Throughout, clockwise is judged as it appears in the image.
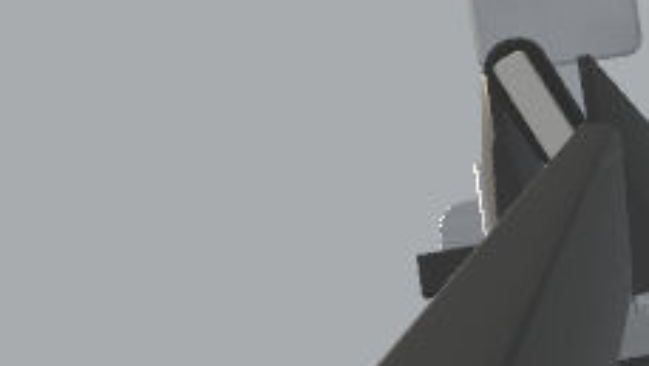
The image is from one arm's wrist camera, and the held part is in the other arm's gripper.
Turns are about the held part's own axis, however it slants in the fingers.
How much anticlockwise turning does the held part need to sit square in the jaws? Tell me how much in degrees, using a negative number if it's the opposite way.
-22

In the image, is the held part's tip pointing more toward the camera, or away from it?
Toward
